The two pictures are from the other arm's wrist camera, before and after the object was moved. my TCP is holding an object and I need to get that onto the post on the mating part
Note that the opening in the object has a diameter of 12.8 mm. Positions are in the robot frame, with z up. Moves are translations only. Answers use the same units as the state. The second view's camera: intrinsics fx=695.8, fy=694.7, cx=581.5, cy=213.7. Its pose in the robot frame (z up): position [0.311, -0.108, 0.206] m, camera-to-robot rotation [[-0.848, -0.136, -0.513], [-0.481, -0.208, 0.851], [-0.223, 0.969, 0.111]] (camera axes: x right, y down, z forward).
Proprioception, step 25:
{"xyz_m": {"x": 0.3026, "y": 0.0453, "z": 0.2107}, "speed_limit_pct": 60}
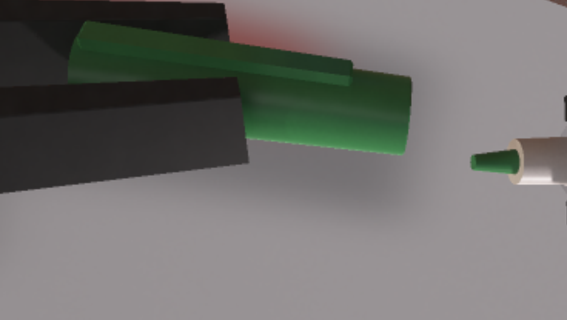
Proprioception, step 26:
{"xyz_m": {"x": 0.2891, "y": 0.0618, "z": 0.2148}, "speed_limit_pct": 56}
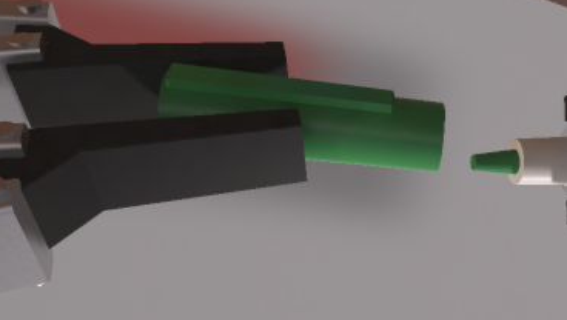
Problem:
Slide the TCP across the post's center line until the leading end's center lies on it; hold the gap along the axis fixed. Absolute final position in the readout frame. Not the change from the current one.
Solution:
{"x": 0.2882, "y": 0.0538, "z": 0.2196}
